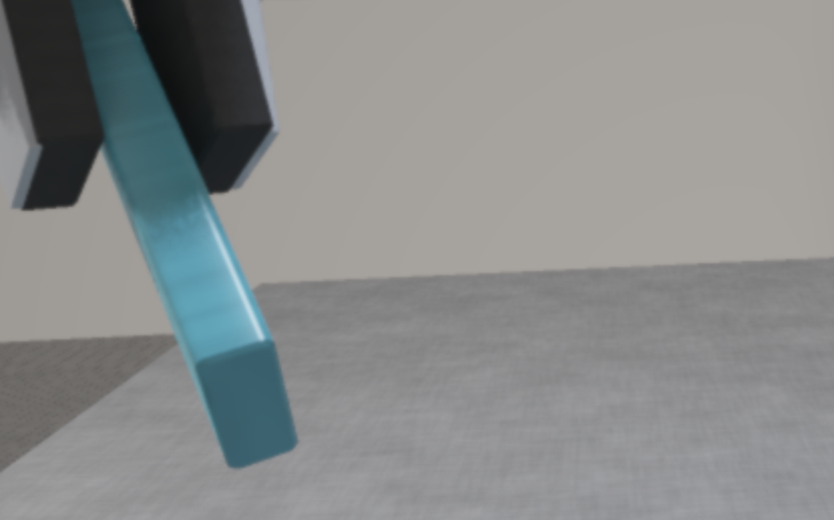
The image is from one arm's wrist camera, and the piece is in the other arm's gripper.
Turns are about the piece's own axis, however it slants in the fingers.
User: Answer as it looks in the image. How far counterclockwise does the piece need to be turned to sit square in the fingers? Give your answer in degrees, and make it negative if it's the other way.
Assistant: -15

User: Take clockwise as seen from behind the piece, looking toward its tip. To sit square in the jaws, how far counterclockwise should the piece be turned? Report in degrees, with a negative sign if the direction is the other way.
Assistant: 15

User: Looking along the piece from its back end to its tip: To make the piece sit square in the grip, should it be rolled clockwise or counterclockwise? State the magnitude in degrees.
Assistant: counterclockwise, 15°

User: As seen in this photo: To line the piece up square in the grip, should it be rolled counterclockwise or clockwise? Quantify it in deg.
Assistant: clockwise, 15°
